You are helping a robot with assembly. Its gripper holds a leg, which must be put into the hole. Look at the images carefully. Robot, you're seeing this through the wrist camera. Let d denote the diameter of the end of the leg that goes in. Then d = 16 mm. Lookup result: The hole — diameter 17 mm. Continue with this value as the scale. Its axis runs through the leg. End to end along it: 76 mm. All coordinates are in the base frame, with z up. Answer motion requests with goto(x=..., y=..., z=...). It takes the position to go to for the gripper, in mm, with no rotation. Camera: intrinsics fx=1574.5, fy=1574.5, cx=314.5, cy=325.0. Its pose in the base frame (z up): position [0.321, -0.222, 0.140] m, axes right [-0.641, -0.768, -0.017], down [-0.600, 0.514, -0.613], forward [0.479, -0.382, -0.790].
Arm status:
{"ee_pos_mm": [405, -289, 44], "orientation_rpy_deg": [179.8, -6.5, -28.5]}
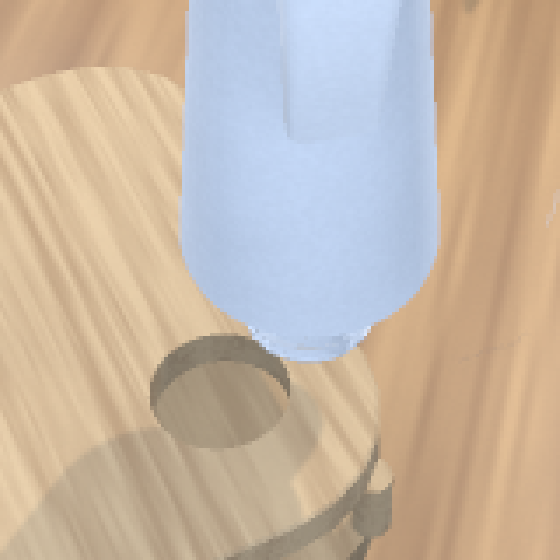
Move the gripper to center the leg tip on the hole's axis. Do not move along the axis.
goto(x=409, y=-278, z=44)
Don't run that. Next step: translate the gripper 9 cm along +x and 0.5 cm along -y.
goto(x=495, y=-294, z=44)
